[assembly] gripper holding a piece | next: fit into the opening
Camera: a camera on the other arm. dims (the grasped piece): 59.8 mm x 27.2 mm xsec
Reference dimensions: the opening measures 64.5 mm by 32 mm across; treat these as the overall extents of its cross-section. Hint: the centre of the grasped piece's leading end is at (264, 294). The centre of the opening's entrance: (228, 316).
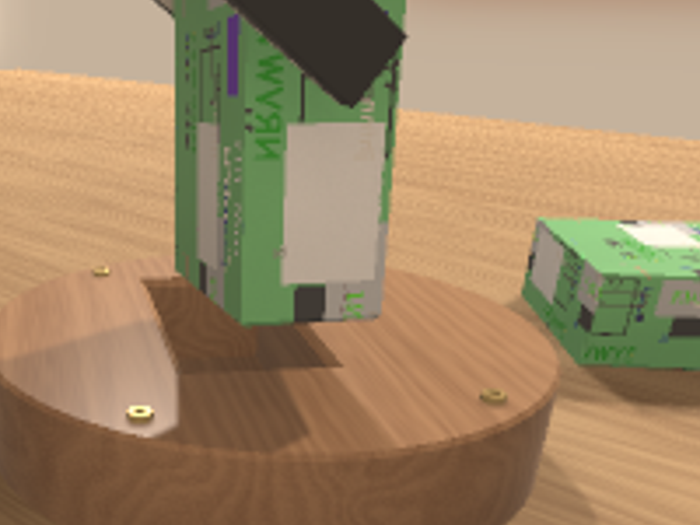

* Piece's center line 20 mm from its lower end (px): (267, 198)
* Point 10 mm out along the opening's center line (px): (230, 276)
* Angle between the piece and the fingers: 54°
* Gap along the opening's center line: 12.3 mm
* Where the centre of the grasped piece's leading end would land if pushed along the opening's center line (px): (261, 347)
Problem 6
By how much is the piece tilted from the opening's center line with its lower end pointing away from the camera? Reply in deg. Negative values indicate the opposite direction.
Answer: -7
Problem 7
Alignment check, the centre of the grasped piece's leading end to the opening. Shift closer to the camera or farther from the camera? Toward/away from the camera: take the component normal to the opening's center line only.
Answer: Farther
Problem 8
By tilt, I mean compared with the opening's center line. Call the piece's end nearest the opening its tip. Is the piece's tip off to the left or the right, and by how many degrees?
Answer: The right, 2°
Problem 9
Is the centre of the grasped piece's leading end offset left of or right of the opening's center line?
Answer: Right
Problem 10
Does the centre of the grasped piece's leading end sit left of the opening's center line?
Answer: No
